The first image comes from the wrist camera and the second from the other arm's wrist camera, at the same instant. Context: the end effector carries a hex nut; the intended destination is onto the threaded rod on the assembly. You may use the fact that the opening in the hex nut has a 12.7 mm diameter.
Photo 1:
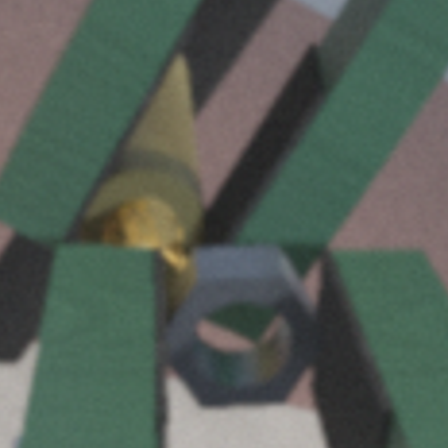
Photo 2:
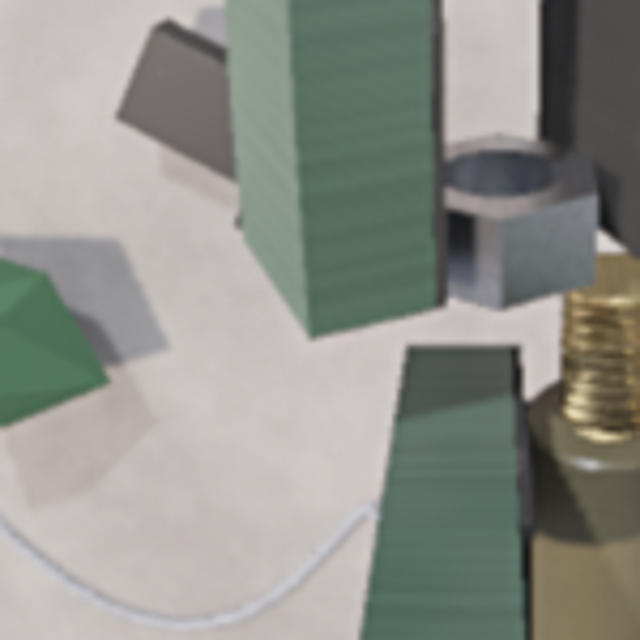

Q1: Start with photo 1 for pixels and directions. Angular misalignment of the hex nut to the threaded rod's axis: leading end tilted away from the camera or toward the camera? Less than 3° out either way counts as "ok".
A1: ok
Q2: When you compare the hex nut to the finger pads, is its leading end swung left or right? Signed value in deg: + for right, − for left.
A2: 0
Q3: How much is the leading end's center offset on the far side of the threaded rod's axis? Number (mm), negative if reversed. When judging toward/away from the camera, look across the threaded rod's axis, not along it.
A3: 3.7
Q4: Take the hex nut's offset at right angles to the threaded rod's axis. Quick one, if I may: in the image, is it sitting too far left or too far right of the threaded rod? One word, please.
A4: right
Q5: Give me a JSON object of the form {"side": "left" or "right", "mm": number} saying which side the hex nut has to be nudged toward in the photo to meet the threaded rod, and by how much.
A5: {"side": "left", "mm": 12.7}
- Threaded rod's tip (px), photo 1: (142,282)
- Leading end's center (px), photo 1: (236,309)
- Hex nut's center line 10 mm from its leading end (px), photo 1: (242,344)
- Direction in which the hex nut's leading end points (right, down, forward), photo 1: [-0.04, -0.21, 0.98]
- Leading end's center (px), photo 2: (499,261)
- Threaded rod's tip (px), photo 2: (615,273)
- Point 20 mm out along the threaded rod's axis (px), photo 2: (623,102)
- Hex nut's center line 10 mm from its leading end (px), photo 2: (499,174)
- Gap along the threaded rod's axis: 3.5 mm
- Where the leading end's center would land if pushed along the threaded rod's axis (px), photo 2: (499,290)
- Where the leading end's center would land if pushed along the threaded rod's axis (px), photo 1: (234,298)
